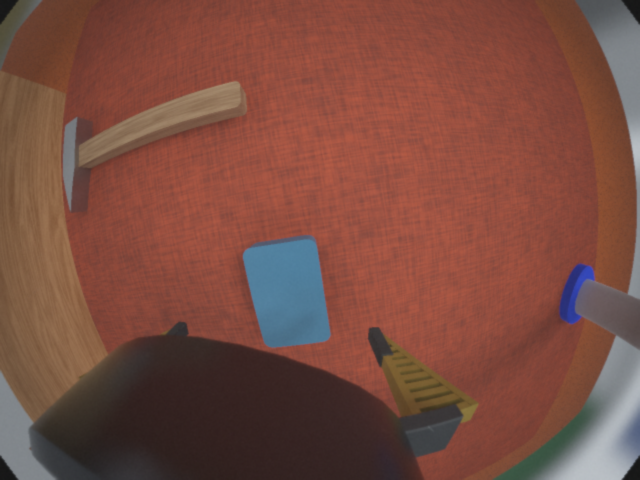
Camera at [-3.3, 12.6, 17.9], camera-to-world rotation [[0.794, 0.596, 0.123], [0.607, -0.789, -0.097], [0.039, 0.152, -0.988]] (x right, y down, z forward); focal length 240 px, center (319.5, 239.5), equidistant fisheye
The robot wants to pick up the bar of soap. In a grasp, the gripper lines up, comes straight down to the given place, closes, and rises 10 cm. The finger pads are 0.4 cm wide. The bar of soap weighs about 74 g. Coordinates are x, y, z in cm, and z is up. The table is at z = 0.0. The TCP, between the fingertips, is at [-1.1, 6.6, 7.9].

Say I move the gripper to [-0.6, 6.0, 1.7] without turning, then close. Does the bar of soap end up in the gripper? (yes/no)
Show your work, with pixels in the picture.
Open fingertips: [226, 298] and [348, 299]
Their height above the table: 1.7 cm
Way in: clear.
The fingers overlap it by 0.6 cm from their tips.
Width at the pads: 5.1 cm
Once gripped, the pads press on it about 10° from head-on.
Weight: about 74 g
Center of mass: [289, 292], 0.4 cm horizontally from the middle of where it's gripped
The pads can hold that.
Answer: yes

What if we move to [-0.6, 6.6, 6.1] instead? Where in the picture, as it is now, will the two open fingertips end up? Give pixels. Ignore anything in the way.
[208, 318] and [366, 320]

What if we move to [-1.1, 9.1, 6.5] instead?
[218, 285] and [391, 284]

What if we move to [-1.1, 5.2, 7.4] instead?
[183, 339] and [347, 347]

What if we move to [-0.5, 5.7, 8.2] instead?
[189, 348] and [365, 354]
